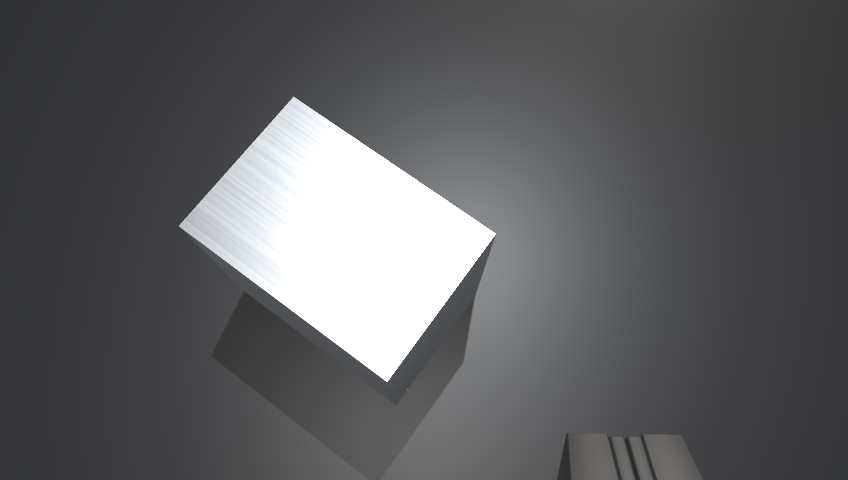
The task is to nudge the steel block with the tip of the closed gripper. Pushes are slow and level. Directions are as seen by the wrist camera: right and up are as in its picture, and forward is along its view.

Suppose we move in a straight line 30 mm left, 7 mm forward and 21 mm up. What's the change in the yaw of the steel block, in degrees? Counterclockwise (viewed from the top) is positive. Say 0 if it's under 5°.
0
